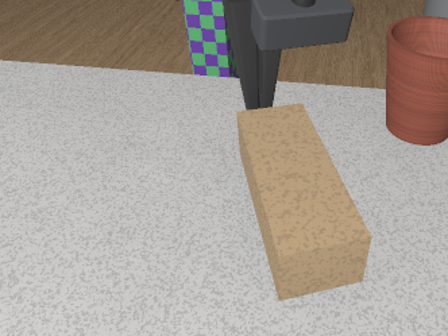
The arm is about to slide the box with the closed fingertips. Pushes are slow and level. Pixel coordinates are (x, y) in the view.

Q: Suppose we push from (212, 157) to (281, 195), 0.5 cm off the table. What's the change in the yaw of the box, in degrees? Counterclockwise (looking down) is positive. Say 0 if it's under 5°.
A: -14
